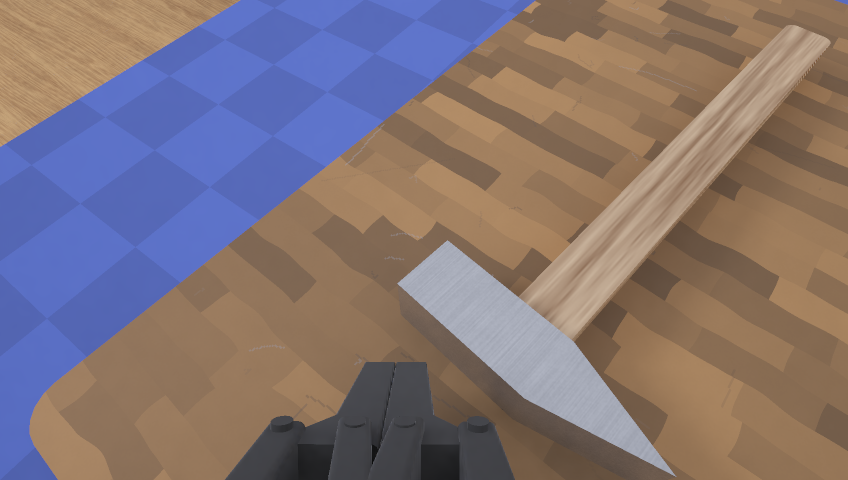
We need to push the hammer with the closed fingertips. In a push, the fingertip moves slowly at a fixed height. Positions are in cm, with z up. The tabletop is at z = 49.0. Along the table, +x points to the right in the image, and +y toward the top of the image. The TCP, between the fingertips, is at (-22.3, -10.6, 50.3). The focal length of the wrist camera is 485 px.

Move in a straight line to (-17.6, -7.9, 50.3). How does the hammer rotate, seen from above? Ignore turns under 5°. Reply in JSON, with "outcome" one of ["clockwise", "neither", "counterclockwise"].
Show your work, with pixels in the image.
The push goes from (395, 391) to (538, 311).
In the image, it goes mostly right.
The center of mass is at (536, 317).
The push's line passes through the center of mass.
Pushing right, through the center of mass, slides it with almost no turn.
Answer: {"outcome": "neither"}

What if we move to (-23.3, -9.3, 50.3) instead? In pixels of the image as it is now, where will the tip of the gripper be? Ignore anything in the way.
(364, 352)

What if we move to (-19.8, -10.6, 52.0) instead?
(483, 373)

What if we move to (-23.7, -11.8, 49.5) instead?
(349, 439)

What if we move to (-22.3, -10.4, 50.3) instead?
(396, 386)

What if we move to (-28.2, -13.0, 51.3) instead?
(161, 476)

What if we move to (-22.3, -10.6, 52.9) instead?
(390, 362)

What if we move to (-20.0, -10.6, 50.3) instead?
(470, 391)
